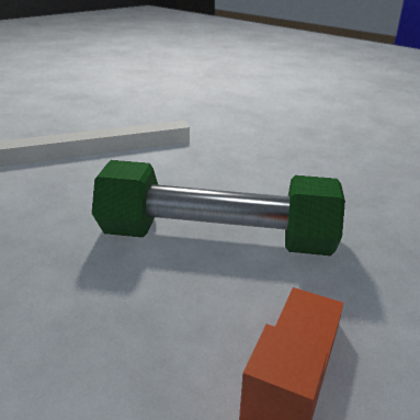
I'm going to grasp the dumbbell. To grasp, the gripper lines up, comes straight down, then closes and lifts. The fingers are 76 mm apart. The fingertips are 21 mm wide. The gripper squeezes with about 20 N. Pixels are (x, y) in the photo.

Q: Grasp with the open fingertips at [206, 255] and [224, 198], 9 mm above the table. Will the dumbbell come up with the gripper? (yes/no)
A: yes
